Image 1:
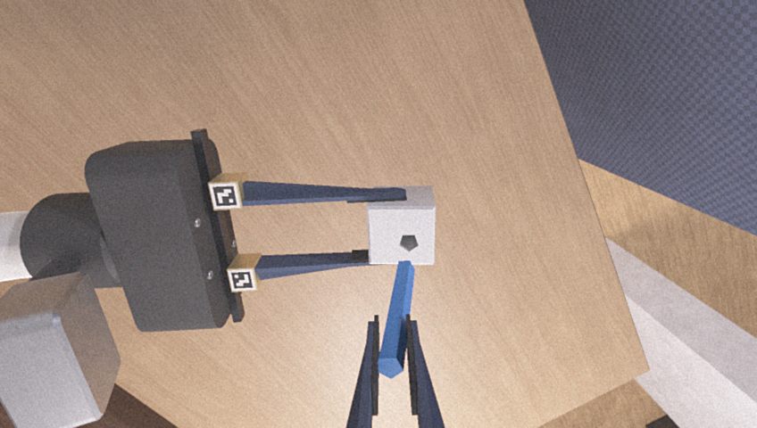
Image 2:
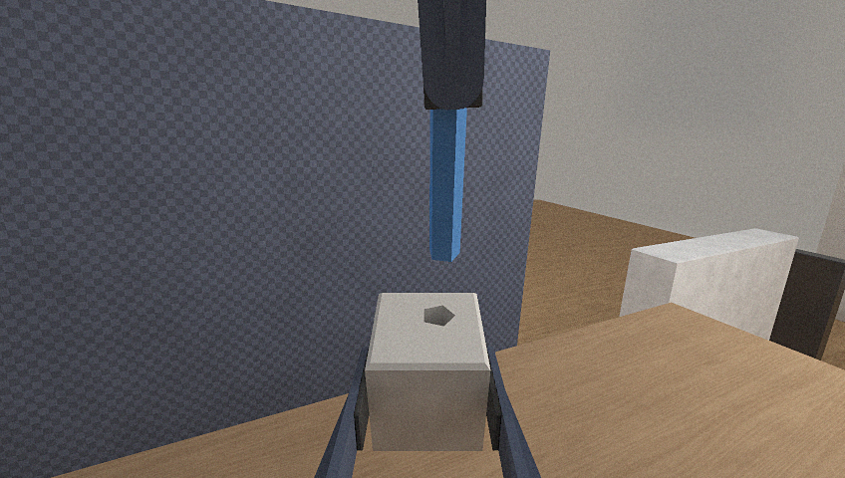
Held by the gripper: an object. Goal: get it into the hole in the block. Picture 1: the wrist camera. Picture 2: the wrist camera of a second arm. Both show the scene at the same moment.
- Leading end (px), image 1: (405, 267)
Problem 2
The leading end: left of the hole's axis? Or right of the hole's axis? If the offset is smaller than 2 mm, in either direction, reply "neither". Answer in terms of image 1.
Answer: neither
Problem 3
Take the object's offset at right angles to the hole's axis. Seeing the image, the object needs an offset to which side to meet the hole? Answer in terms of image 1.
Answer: The right
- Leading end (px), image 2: (443, 253)
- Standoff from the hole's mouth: 2.66 cm
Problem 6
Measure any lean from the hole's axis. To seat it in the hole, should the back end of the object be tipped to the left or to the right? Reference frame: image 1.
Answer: right
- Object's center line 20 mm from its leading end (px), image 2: (445, 198)
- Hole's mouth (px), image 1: (408, 242)
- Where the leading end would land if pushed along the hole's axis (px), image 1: (406, 245)
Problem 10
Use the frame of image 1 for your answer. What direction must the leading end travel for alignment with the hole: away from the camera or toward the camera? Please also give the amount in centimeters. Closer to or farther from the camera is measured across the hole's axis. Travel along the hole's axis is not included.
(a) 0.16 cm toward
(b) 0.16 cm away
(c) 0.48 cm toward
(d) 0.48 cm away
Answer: a
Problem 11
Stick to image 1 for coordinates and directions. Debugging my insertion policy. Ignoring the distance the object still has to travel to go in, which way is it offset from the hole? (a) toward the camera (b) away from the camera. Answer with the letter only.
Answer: b
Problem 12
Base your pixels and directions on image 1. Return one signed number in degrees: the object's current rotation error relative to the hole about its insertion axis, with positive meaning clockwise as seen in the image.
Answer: -7
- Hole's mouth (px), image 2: (438, 315)
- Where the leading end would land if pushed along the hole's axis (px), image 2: (442, 318)
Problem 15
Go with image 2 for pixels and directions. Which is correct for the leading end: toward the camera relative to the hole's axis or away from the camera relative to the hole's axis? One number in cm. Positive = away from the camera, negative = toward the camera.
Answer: -0.14
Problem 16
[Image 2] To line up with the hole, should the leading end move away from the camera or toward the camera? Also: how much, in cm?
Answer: 0.14 cm away
